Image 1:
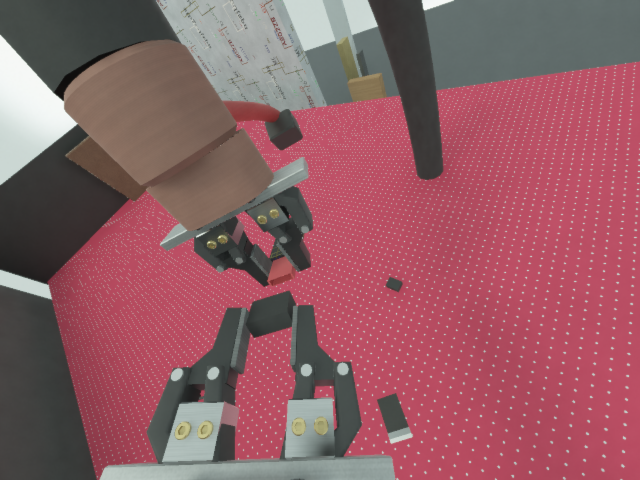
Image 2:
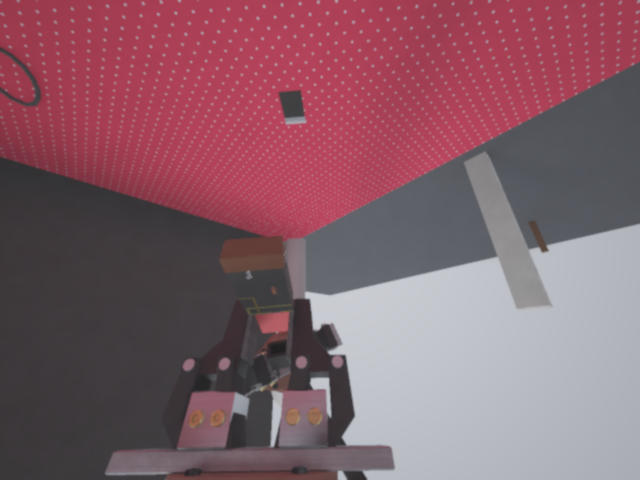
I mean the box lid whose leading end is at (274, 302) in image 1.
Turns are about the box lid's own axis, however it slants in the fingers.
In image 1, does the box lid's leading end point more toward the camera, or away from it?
away

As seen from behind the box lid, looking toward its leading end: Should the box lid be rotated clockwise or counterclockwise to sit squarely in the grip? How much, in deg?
17° clockwise

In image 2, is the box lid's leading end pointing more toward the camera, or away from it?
toward
